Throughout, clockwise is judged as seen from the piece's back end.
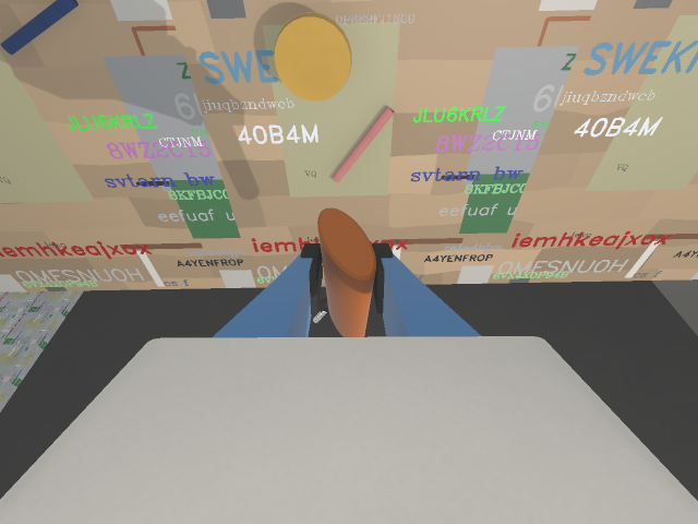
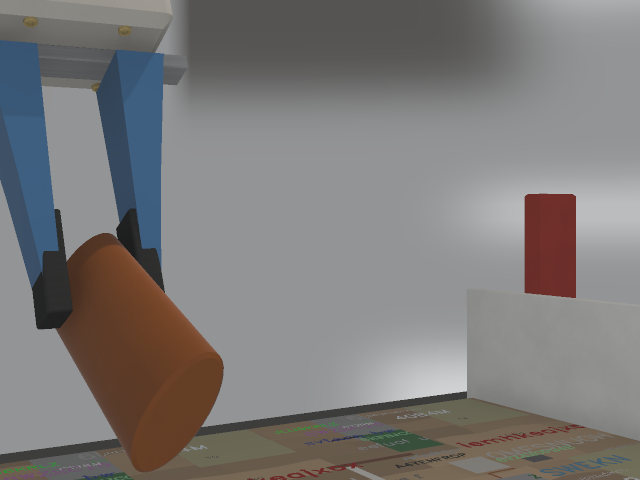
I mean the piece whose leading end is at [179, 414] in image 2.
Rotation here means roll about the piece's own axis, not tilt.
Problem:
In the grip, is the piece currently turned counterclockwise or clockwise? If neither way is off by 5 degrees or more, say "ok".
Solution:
Counterclockwise
